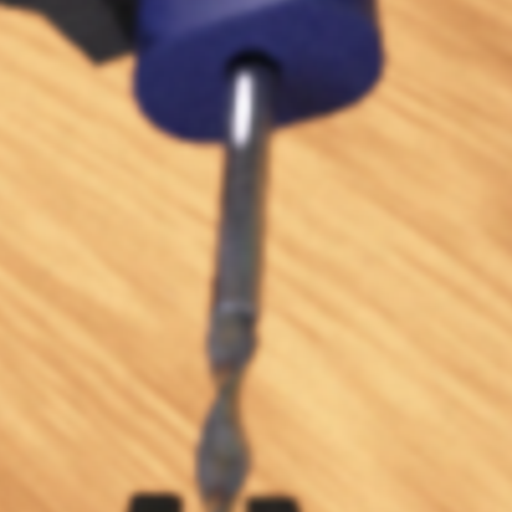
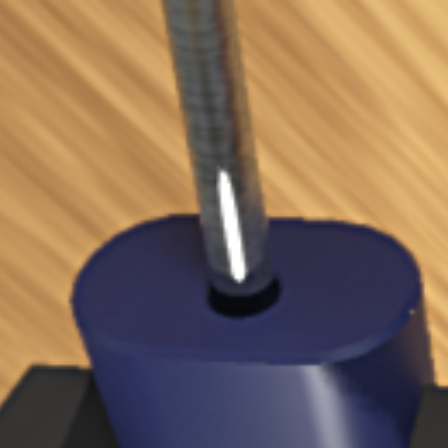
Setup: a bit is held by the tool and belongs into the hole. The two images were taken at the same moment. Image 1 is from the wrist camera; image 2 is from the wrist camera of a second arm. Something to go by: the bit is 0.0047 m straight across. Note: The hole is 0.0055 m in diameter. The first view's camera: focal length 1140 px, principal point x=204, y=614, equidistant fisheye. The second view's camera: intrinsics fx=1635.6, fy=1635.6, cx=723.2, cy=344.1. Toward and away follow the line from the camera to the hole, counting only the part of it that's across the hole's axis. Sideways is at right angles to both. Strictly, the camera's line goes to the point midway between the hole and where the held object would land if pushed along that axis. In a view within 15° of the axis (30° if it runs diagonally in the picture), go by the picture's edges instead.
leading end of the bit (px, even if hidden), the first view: x=252, y=79
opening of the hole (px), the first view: x=252, y=71
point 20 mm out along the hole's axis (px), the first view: x=251, y=205
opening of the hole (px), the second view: x=243, y=290
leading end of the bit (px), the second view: x=243, y=278
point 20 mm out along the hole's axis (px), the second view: x=191, y=80
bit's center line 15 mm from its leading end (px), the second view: x=217, y=123
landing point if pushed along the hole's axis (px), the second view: x=245, y=287
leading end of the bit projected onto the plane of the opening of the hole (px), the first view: x=252, y=74
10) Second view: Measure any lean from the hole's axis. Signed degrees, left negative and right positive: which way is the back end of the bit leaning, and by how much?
+3°
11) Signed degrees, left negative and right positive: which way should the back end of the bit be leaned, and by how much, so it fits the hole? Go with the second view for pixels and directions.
-3°
